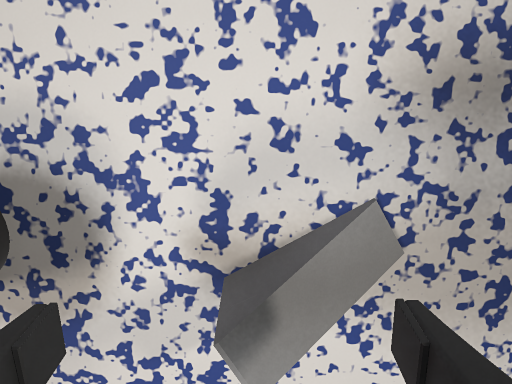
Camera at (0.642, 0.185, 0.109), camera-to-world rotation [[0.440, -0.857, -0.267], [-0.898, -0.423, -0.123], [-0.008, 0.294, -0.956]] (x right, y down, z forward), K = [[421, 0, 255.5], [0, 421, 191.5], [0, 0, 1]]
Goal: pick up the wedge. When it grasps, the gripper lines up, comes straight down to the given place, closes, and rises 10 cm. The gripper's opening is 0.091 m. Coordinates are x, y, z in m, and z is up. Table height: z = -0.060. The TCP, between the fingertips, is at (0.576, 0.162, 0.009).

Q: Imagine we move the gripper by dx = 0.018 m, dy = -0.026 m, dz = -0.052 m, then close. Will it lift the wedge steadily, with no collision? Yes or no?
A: No
